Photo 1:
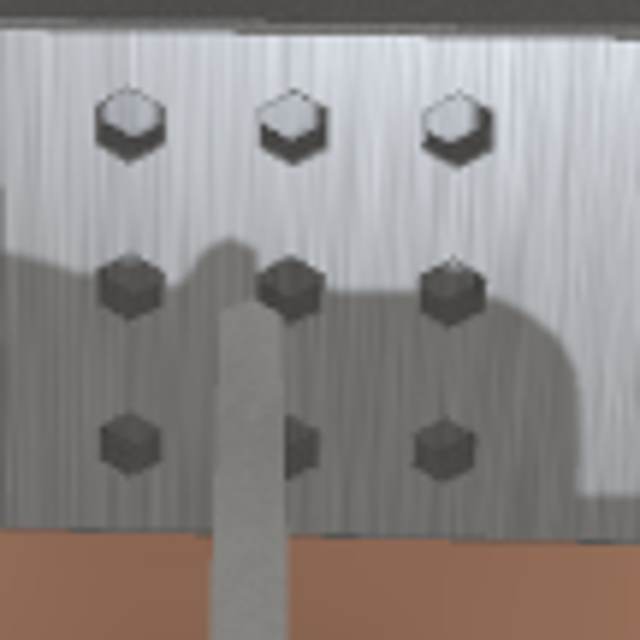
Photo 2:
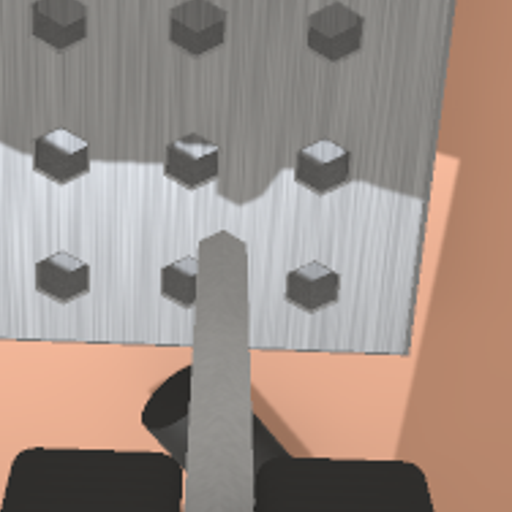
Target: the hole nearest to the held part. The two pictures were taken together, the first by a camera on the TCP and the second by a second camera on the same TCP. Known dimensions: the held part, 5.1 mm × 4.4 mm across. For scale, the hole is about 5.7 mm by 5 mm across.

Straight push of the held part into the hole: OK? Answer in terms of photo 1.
No. Tilt the held part's tail end 9.5° towards the camera, pivoting on its tip. Move the held part 3.0 mm right and 2.8 mm away from the camera. Then guide it straight in.
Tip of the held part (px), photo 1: (250, 326)
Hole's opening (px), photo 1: (290, 292)
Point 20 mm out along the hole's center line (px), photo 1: (293, 402)
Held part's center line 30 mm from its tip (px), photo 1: (248, 607)
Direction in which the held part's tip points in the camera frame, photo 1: [0.02, -0.40, 0.92]
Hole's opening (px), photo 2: (192, 161)
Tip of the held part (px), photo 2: (222, 254)
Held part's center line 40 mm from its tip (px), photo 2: (219, 446)
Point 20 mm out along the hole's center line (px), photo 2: (188, 262)
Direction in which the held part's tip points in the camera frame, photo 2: [0.01, -0.44, 0.90]
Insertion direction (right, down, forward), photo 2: [0.01, -0.58, 0.81]
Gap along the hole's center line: 13.4 mm
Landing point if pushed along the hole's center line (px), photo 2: (222, 188)
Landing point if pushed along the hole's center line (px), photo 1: (252, 259)

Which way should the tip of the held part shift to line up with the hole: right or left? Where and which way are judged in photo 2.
Left
